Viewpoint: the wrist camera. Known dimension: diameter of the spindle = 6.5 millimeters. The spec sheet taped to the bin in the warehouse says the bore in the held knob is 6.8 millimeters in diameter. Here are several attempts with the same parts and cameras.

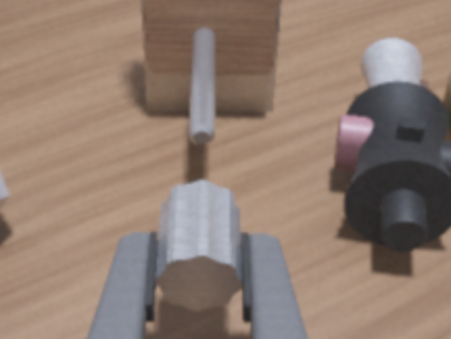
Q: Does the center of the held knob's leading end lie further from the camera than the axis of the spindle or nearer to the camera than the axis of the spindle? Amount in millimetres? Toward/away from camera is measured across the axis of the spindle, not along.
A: 0.0 mm
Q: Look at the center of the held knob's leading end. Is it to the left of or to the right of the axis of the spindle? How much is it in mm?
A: 0.0 mm
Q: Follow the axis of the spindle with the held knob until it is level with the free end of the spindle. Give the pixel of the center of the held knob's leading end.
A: x=201, y=137
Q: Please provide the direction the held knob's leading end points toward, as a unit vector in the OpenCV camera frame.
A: [0.00, -0.74, 0.68]

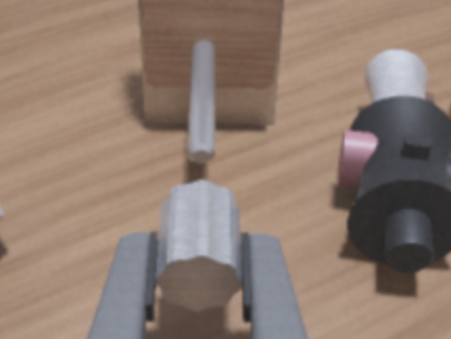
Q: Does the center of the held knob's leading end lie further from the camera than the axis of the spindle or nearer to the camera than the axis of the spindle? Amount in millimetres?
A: further, 0.1 mm
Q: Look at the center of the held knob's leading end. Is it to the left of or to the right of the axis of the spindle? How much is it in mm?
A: 0.0 mm
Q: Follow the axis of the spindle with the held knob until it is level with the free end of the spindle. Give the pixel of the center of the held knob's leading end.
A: x=201, y=157
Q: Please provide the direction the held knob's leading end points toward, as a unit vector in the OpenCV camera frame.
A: [0.00, -0.74, 0.68]

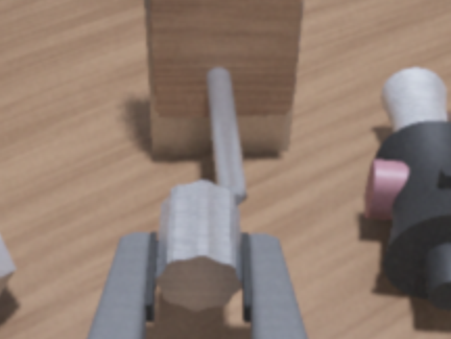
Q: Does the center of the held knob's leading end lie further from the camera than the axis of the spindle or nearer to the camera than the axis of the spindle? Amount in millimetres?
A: further, 0.9 mm
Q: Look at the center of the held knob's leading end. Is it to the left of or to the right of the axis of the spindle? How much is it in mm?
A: left, 7.3 mm
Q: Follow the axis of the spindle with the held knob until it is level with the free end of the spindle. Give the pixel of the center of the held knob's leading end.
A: x=200, y=206
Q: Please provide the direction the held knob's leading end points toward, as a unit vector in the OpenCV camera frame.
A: [0.00, -0.74, 0.68]

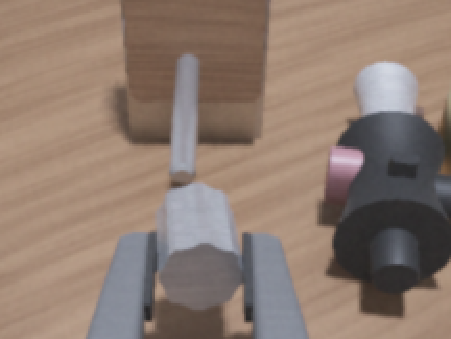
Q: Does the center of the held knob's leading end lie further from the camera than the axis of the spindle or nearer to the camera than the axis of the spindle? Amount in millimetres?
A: further, 0.4 mm
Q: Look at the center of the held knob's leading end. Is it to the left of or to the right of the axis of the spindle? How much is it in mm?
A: right, 3.1 mm
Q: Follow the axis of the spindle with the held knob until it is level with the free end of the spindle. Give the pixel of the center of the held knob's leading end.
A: x=195, y=178
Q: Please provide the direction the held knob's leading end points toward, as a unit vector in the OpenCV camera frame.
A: [-0.09, -0.61, 0.79]
